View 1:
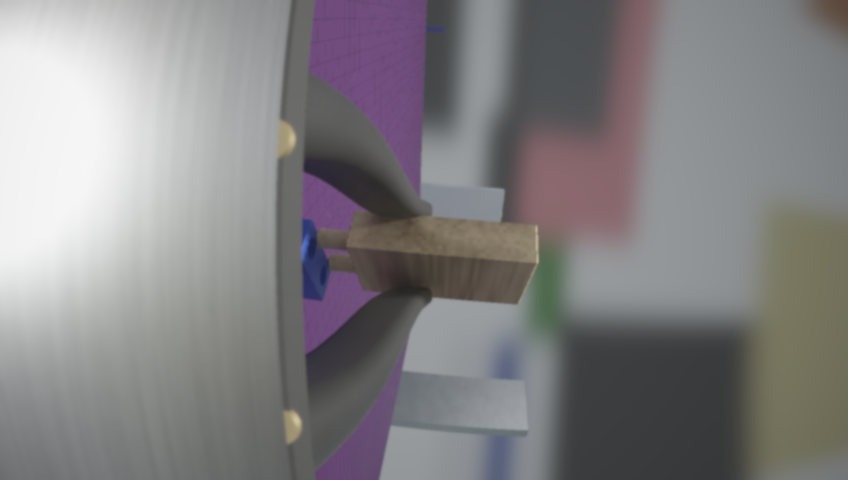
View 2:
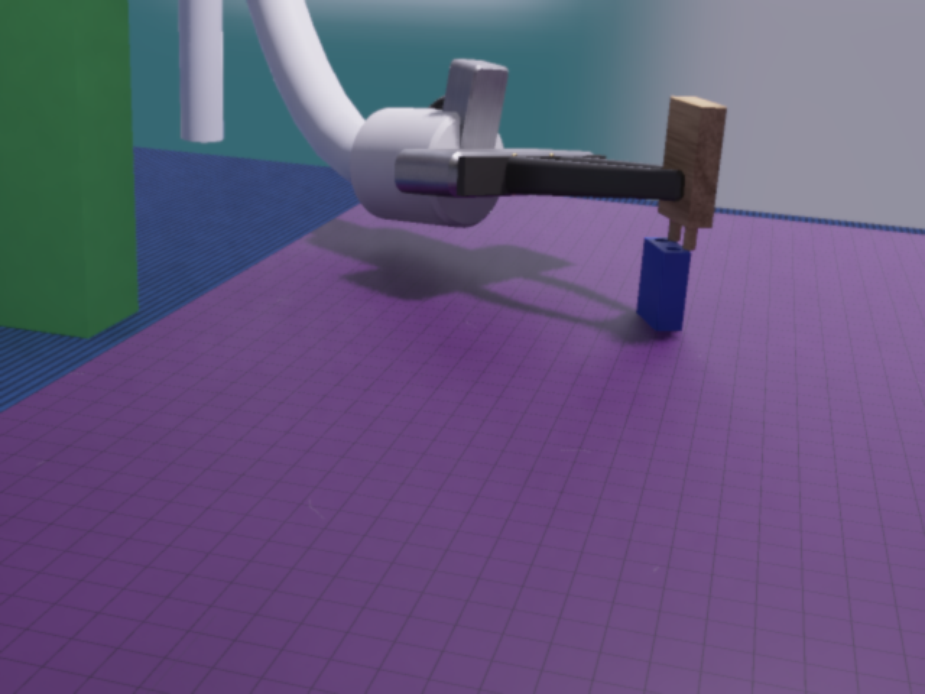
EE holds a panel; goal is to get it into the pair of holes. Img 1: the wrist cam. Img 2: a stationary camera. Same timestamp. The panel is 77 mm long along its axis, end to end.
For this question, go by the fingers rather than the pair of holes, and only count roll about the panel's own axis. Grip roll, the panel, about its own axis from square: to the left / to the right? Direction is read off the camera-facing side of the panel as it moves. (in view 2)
Left
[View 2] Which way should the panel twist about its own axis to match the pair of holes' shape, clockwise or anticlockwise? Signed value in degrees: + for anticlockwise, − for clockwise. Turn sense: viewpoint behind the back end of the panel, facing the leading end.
-5.1
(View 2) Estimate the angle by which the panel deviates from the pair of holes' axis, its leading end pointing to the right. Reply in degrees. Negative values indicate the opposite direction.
0.0
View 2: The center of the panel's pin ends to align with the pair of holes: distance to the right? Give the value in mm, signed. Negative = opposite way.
-7
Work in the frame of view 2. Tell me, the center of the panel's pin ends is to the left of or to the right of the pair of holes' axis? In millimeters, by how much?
7 mm right
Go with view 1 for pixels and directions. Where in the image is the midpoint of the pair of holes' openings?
[317, 263]
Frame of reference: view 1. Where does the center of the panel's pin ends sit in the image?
[324, 250]
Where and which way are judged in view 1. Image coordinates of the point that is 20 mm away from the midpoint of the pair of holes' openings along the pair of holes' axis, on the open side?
[370, 268]
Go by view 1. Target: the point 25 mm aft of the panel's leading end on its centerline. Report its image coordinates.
[388, 256]
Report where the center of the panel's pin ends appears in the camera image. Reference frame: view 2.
[681, 244]
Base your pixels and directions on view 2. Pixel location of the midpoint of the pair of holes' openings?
[667, 244]
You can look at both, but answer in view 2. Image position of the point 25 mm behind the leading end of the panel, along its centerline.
[686, 199]
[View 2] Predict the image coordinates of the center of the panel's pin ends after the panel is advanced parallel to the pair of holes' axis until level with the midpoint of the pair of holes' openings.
[681, 245]
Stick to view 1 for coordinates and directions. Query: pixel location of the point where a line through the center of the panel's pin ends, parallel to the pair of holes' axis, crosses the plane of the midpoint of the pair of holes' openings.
[323, 250]
